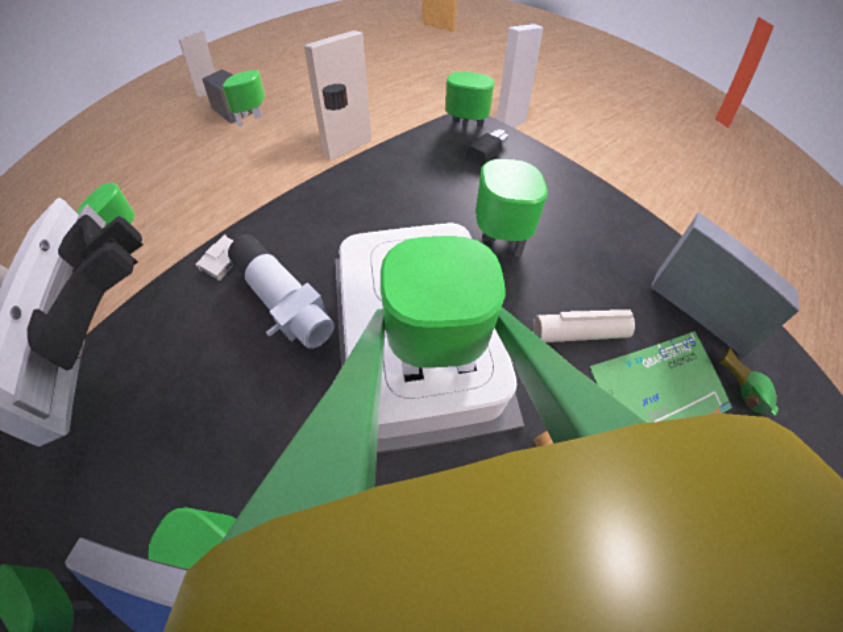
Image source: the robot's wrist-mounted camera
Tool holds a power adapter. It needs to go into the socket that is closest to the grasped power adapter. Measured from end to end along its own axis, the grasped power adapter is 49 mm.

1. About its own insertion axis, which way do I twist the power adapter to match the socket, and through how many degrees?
Counterclockwise, through 6 degrees.
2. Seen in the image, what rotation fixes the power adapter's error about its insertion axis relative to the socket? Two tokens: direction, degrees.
anticlockwise 6
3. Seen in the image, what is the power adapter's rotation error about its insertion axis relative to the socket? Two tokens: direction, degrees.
clockwise 6
